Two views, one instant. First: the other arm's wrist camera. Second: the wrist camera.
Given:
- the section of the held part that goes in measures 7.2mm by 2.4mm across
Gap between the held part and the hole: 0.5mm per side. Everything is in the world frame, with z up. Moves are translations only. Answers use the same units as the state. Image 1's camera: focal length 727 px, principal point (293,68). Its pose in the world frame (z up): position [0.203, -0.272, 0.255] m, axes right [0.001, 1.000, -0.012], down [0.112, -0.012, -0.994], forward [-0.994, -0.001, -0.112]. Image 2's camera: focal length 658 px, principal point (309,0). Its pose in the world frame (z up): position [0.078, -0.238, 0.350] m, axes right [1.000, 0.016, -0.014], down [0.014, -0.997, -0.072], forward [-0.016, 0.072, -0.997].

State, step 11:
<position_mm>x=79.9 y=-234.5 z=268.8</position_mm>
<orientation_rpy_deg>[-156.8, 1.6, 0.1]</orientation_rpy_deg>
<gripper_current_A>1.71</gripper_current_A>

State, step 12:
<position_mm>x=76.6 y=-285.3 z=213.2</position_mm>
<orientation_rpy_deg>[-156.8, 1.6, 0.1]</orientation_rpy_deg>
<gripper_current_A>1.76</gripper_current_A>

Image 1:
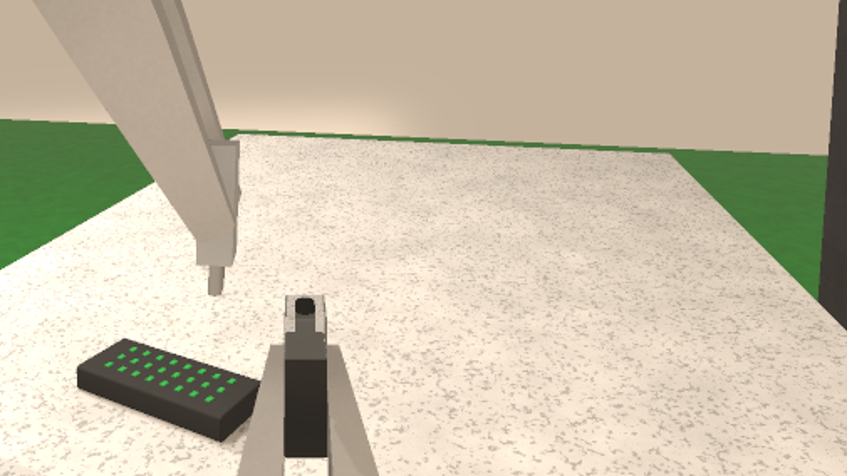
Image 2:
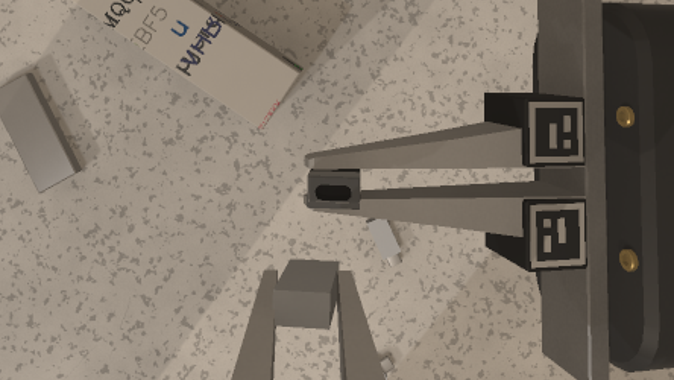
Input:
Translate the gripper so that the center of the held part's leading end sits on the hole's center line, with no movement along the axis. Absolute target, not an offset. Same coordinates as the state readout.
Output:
x=79.8 y=-269.4 z=213.2
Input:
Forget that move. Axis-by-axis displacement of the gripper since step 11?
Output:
x=-3.3 y=-50.8 z=-55.6
